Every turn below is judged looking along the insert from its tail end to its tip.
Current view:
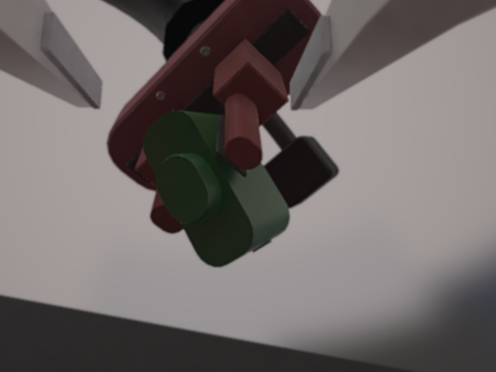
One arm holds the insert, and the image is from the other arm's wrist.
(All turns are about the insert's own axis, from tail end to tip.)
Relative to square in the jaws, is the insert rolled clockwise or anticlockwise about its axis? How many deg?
Anticlockwise, 6°
